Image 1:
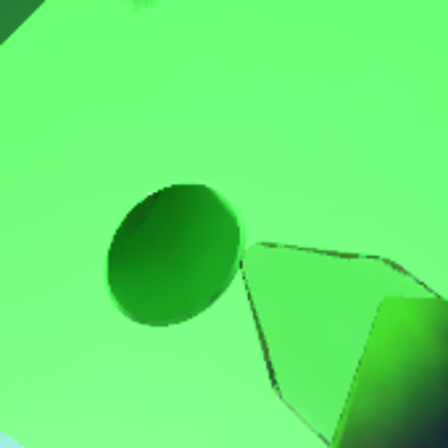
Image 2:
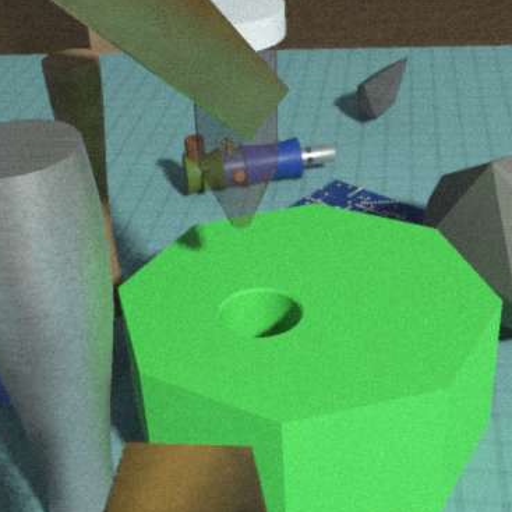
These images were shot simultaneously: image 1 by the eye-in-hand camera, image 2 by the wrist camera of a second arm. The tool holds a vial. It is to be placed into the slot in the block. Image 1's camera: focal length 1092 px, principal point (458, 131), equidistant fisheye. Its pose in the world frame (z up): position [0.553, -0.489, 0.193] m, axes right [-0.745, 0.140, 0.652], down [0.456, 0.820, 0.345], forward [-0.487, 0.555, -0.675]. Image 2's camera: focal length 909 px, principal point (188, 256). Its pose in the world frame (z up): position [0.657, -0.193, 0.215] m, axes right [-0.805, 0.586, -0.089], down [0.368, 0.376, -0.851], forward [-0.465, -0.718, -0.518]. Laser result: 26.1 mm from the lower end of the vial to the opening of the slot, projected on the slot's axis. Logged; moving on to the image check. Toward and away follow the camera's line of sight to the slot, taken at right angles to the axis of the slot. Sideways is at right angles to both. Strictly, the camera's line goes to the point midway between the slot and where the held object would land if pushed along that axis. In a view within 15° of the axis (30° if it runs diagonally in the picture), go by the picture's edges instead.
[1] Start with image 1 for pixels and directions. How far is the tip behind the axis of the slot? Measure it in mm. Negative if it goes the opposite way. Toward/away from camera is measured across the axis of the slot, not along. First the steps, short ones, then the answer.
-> Image 1: tip at (257, 259), slot at (177, 255)
Image 2: tip at (240, 223), slot at (260, 311)
Let g be the gap along the axis, d the offset away from image 1's camera, and s the offset downward in image 1
s ≈ -7.8 mm
In image 1 it looks 9.0 mm out along the axis: 0.63 g + 0.77 d + 0.03 s = 9.0
In image 2 it looks 27.9 mm out along the axis: 0.82 g - 0.28 d - 0.5 s = 27.9
Solving: g = 26.1 mm, d = -9.3 mm
=> -9.3
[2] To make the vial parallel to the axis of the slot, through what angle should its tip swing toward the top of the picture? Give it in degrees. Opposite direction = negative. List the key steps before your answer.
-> Tip at (257, 259)
20 mm back along its center line: (337, 329)
If it were straight, that would be at (336, 324)
The difference has a component of 4.0 px toward the bottom of the picture
At about 7.49 px/mm, that's 4.0 / 7.49 = 0.5 mm
Its rear end leans asin(0.5 / 20) = 1° that way, so its tip points toward the top of the picture
=> -1
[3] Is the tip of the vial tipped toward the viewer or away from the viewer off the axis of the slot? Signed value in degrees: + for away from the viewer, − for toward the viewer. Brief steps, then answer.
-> Tip at (257, 259)
20 mm back along its center line: (337, 329)
If it were straight, that would be at (336, 324)
The difference has a component of 4.0 px away from the viewer
At about 5.06 px/mm, that's 4.0 / 5.06 = 0.8 mm
Its rear end leans asin(0.8 / 20) = 2° that way, so its tip points toward the viewer
=> -2
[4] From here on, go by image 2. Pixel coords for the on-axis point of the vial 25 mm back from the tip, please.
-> (237, 151)
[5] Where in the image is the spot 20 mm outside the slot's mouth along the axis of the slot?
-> (257, 258)
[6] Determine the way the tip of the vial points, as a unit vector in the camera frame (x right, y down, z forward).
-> [0.07, 0.83, 0.56]
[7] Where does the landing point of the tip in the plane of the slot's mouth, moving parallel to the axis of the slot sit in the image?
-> (245, 292)
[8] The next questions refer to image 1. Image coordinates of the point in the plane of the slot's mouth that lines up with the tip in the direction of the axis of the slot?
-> (174, 190)
